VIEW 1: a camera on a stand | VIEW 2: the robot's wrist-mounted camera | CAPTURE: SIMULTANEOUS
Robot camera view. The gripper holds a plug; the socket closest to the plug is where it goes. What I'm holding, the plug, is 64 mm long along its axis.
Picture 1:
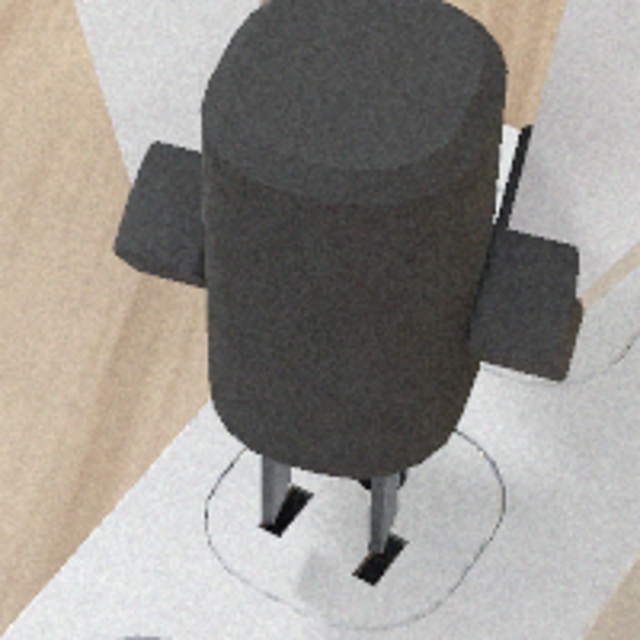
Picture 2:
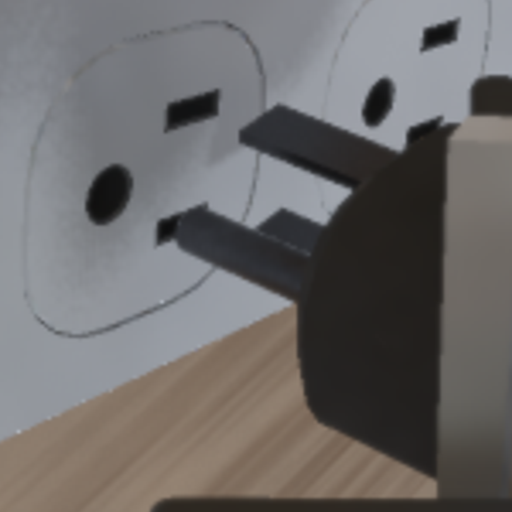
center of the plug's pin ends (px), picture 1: (343, 483)
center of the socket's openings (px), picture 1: (355, 505)
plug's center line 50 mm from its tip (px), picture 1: (352, 172)
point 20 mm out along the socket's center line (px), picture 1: (364, 389)
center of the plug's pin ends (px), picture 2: (226, 198)
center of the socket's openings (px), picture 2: (152, 180)
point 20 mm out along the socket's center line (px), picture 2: (308, 254)
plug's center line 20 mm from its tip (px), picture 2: (392, 271)
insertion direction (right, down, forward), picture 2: [-0.82, -0.39, 0.42]
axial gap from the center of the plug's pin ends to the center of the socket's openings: 7.0 mm
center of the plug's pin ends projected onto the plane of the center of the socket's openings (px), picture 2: (174, 174)
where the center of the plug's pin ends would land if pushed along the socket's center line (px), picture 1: (340, 522)
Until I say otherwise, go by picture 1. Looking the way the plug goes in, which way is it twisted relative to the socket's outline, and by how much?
Counterclockwise, 13°
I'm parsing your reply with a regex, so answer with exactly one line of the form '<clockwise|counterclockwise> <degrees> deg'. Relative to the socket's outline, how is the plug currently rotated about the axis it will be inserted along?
counterclockwise 13 deg
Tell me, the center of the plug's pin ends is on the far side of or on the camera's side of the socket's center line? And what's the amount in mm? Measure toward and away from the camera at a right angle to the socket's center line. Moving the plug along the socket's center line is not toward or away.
camera's side, 2.8 mm
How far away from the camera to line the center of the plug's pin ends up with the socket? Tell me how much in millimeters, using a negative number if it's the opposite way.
2.8
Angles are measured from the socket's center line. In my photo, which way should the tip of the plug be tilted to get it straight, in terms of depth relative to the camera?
Toward the camera
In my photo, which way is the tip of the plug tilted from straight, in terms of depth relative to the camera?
Away from the camera
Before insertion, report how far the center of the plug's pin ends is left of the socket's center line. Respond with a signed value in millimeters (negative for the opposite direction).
1.6
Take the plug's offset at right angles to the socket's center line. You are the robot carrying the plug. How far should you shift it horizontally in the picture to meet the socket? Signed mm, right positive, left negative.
+1.6 mm
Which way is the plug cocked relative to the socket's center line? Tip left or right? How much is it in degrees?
right, 1°
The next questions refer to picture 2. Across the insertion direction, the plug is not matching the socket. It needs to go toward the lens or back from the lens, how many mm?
Toward the lens, 2.8 mm.
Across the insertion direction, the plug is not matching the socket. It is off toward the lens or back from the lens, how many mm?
Back from the lens, 2.8 mm.
